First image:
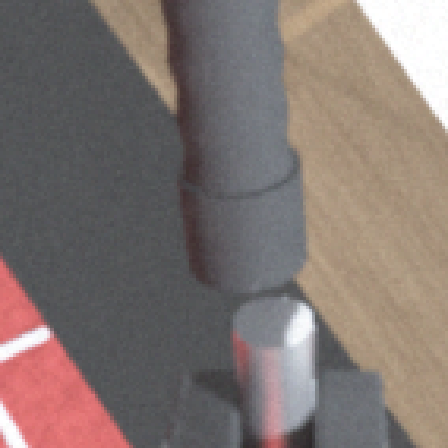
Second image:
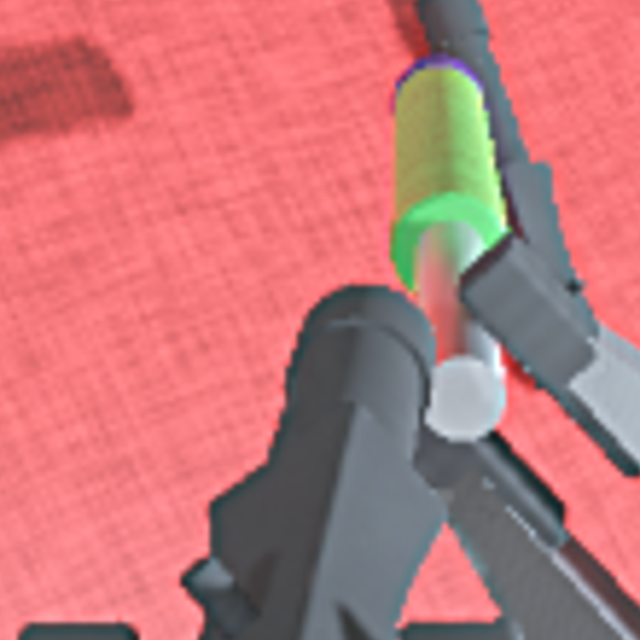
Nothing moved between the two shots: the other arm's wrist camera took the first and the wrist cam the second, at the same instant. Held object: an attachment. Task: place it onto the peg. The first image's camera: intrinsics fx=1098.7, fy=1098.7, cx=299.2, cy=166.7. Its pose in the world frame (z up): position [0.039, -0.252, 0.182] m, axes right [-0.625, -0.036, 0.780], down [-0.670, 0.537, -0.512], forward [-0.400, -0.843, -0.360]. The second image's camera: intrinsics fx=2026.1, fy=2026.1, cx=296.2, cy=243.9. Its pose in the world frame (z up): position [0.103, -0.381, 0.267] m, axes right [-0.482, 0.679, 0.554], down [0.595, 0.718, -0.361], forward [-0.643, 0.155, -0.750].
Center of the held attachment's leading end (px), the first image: (248, 259)
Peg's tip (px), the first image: (272, 321)
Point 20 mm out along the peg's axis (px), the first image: (263, 143)
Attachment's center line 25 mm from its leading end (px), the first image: (224, 35)
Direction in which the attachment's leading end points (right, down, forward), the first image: [0.07, 0.86, 0.50]
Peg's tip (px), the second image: (462, 399)
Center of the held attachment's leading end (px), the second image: (366, 348)
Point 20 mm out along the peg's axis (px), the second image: (469, 482)
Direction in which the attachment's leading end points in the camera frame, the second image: [0.11, -0.26, 0.96]
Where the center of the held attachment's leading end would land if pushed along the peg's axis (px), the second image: (366, 346)
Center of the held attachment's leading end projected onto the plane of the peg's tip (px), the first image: (249, 262)
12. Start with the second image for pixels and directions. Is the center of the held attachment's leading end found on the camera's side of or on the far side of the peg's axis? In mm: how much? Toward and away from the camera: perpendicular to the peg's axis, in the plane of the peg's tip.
Camera's side, 5.0 mm
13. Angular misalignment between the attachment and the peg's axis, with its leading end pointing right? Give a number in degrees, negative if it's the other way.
3
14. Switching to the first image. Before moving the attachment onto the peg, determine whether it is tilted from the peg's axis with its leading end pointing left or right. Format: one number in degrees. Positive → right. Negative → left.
2
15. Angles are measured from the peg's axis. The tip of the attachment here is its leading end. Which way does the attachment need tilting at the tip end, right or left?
Left
